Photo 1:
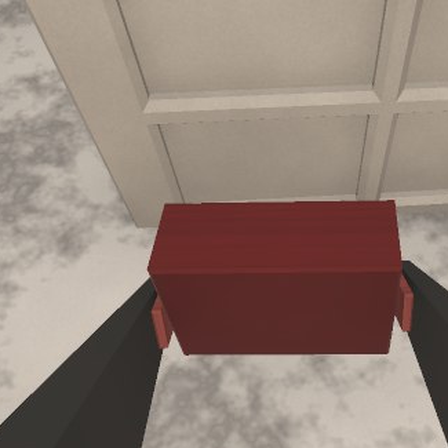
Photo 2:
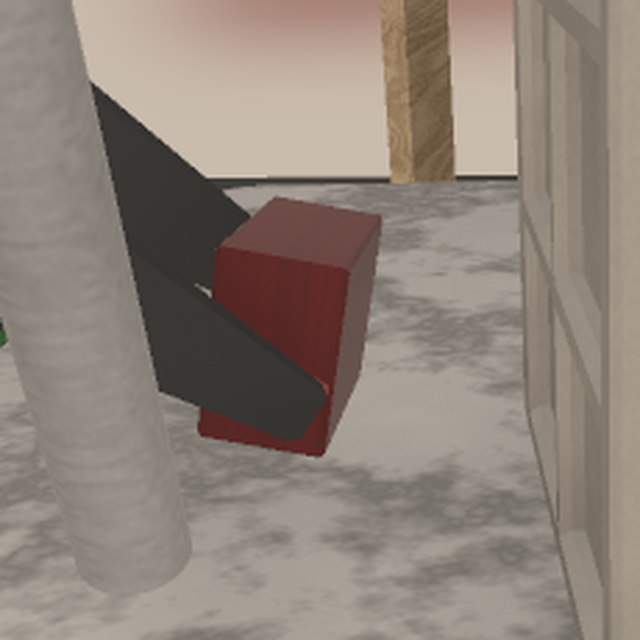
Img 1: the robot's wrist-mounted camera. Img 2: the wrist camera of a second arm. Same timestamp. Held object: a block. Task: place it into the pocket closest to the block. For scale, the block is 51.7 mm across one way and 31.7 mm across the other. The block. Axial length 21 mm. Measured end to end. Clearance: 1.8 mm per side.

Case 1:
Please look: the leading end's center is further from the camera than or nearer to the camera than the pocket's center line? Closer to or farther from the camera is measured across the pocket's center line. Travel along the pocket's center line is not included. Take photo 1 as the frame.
nearer
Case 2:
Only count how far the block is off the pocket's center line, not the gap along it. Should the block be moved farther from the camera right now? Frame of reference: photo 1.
Yes
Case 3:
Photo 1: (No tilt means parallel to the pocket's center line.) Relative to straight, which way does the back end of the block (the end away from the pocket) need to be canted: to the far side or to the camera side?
Far side
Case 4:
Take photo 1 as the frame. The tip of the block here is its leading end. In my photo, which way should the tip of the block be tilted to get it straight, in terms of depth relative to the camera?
Toward the camera
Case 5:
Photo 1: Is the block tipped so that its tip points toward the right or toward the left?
Its tip points toward the right.
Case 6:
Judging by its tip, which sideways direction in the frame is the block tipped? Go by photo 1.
Right
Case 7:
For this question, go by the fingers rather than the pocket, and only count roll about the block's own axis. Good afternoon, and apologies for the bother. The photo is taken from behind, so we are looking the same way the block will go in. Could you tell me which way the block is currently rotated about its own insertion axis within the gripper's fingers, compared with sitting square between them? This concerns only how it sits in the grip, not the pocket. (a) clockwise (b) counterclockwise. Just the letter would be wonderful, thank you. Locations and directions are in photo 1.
b
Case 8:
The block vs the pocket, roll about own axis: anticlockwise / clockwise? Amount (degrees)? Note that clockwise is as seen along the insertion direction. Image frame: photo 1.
anticlockwise, 2.6°
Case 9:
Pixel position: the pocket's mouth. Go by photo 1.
[268, 171]
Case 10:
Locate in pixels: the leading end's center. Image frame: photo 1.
[284, 249]
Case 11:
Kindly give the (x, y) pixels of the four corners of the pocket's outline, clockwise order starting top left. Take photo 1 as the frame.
[156, 130], [370, 120], [357, 204], [185, 214]
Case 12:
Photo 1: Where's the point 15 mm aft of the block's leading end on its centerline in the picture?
[281, 296]
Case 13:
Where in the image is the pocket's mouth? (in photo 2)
[539, 363]
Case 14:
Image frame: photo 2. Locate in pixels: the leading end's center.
[355, 329]
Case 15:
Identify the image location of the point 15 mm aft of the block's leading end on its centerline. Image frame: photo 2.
[272, 314]
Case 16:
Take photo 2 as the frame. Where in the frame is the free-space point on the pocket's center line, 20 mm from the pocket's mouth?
[429, 369]
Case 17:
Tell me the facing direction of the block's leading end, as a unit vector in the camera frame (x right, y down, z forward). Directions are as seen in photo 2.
[0.98, 0.17, 0.02]
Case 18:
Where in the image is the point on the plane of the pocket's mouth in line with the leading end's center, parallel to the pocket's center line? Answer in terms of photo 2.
[539, 319]
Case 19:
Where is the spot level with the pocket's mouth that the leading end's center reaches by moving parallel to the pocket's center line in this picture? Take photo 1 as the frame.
[277, 148]
